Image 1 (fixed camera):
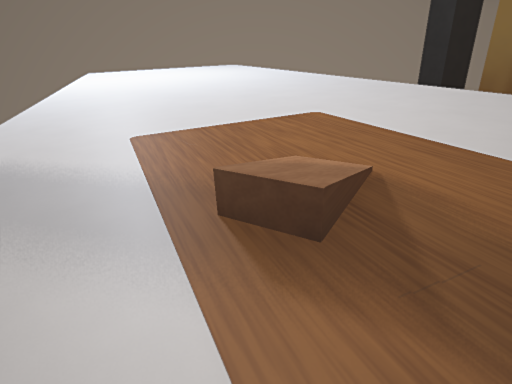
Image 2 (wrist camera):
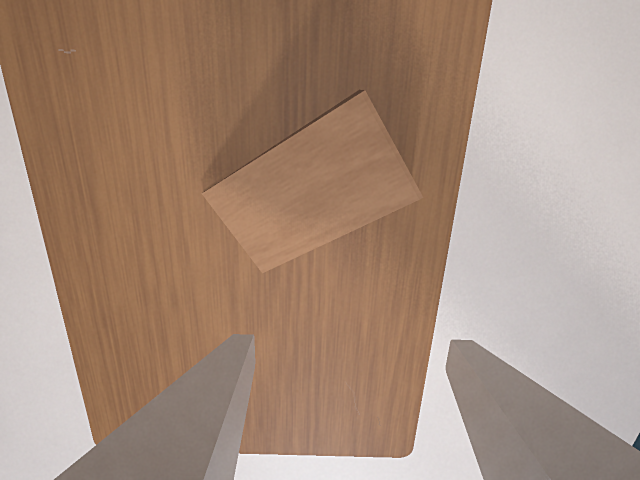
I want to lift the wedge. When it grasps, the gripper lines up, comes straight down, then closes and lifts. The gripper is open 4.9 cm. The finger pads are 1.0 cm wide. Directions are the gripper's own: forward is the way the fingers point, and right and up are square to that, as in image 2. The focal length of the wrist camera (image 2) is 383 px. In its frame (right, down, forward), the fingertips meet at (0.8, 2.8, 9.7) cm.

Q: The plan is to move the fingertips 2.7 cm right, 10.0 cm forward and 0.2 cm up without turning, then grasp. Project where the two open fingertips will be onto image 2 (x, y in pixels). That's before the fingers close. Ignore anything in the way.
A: (340, 217) and (439, 220)

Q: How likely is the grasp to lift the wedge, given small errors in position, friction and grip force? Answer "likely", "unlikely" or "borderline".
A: unlikely

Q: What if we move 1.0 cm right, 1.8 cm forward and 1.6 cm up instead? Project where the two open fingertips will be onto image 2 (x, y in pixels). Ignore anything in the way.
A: (300, 263) and (473, 268)

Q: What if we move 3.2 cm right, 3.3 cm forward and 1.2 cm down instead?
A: (364, 319) and (505, 323)

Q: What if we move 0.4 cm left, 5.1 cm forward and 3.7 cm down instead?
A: (266, 344) and (384, 347)

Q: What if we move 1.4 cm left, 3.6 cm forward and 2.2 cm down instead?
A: (234, 335) and (369, 338)

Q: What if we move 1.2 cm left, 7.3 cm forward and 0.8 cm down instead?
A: (255, 258) and (367, 261)
